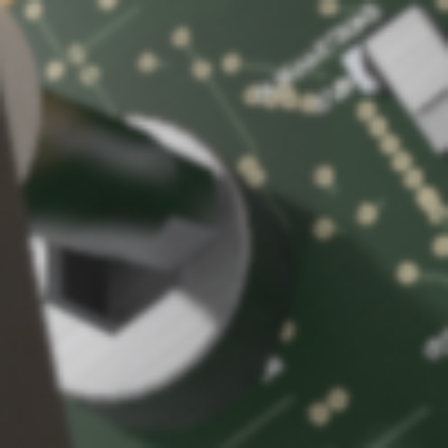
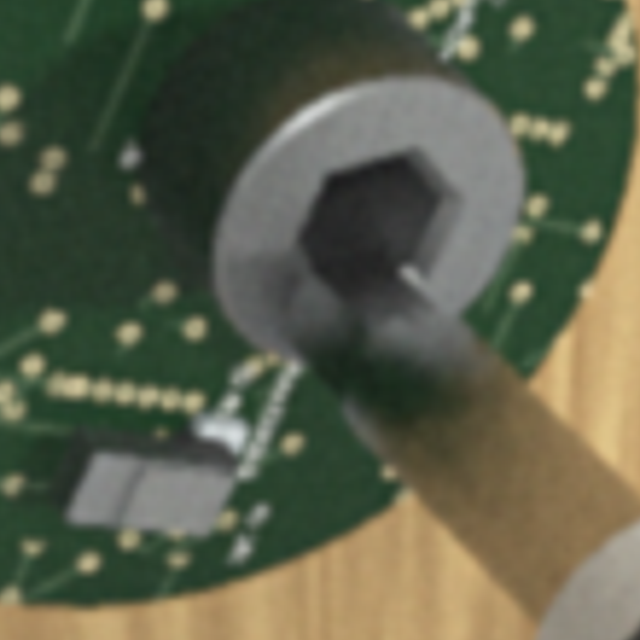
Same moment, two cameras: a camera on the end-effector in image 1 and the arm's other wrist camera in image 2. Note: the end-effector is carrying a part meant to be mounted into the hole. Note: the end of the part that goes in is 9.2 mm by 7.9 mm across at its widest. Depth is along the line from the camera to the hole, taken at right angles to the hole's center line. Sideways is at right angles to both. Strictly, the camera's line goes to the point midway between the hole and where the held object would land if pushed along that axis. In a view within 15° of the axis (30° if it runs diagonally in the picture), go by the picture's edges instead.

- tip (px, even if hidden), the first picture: (169, 207)
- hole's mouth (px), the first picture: (111, 252)
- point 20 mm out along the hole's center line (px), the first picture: (9, 180)
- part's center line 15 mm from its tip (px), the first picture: (87, 179)
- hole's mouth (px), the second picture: (376, 229)
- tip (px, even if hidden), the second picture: (343, 308)
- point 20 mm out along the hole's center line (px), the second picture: (530, 410)
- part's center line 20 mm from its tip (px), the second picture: (488, 457)
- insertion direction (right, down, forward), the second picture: [-0.55, -0.57, 0.60]
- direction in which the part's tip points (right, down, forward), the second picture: [-0.55, -0.47, 0.69]
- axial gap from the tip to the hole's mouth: 0.6 mm
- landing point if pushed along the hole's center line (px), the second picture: (339, 303)
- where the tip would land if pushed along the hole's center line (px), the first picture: (171, 209)

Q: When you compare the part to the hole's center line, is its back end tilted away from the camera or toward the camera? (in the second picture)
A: toward

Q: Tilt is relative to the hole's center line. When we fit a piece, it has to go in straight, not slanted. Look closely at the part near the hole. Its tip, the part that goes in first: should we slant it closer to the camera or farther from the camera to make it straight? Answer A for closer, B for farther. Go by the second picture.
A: A

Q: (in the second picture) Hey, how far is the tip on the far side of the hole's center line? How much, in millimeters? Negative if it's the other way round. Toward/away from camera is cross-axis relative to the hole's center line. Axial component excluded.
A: +2.8

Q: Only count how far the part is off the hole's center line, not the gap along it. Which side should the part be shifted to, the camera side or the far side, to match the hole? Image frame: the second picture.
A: The camera side, 2.8 mm.

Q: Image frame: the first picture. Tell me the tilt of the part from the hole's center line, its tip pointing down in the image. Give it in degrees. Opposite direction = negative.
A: -7

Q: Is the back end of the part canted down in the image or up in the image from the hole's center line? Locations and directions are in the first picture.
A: down

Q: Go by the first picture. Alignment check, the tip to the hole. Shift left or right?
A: left

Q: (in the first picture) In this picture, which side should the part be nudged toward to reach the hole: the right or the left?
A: It should be nudged toward the left.
